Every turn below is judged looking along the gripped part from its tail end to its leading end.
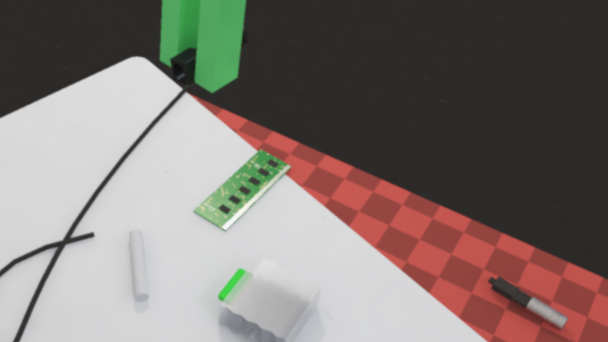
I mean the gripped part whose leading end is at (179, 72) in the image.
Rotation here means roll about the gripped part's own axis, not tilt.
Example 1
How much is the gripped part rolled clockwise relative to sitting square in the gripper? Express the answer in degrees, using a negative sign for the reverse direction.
14
